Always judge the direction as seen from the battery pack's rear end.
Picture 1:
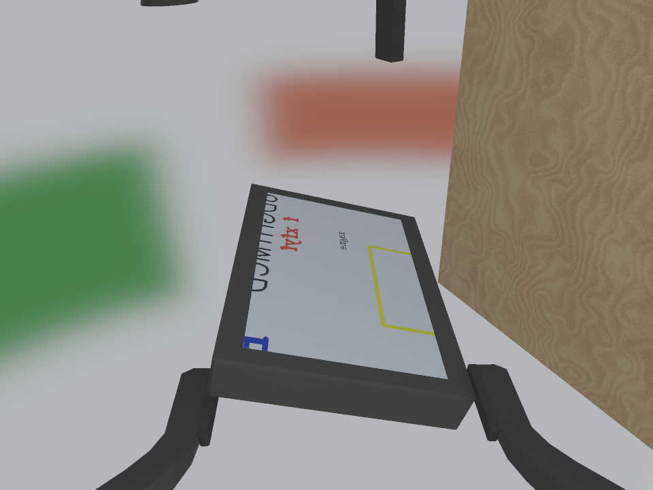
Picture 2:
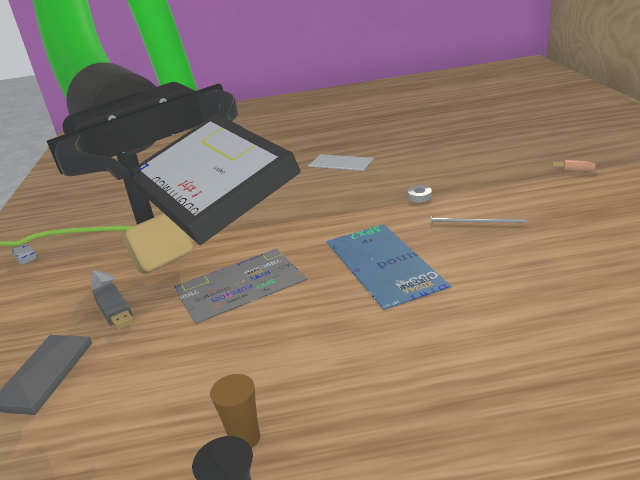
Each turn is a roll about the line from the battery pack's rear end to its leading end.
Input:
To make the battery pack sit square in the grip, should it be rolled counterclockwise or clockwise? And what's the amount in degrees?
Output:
Counterclockwise, 13°
